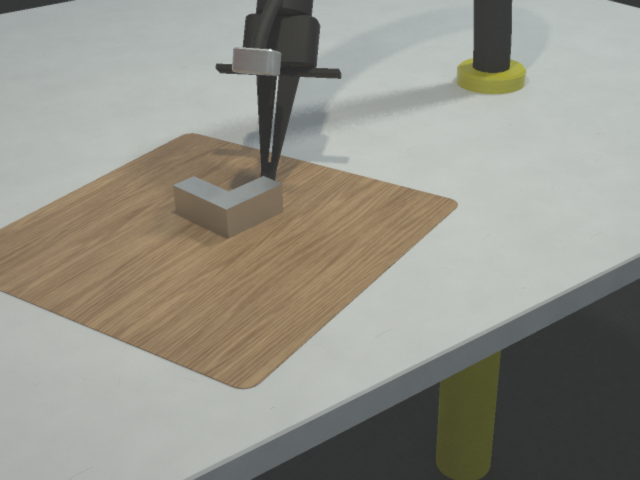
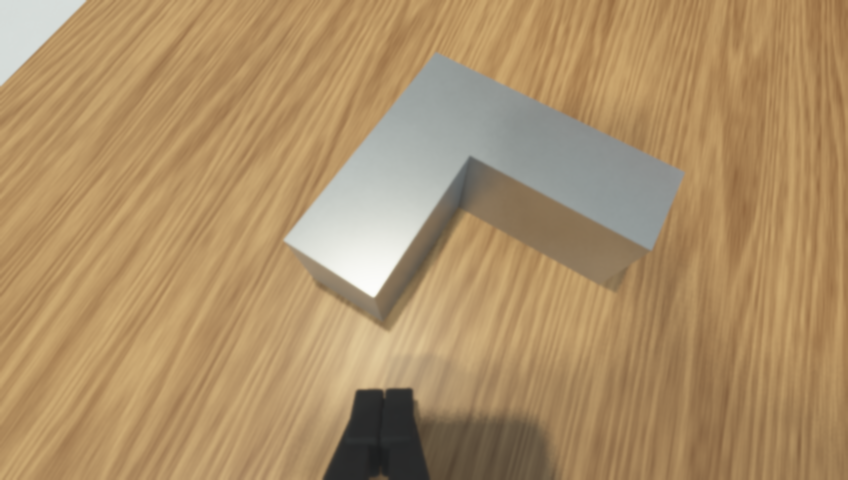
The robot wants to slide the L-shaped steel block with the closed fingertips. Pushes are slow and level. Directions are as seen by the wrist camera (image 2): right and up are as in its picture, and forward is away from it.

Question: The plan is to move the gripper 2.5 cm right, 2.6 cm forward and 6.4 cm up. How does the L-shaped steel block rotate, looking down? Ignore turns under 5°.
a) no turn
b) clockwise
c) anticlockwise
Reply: a
